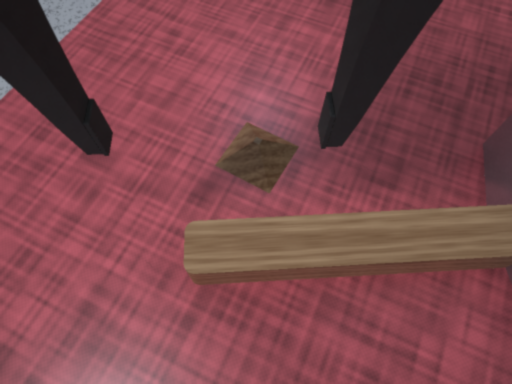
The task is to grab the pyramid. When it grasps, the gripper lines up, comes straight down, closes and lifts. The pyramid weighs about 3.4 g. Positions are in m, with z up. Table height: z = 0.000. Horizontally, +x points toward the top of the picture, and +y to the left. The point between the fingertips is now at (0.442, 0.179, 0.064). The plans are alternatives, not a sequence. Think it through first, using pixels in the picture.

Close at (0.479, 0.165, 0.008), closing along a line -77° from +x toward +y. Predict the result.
Open fingertips: (189, 158) and (320, 132)
Their height above the table: 0.008 m
Way in: clear.
The fingers overlap it by 0.006 m from their tips.
They meet a corner or a slope.
That's too steep for friction to hold.
Answer: It slips out of the fingers as they lift.

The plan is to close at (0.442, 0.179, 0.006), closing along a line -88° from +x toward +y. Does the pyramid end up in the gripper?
Open fingertips: (153, 213) and (300, 208)
Their height above the table: 0.006 m
Way in: clear.
Between the pads: nothing. They close 0.016 m to the side of it.
Answer: No
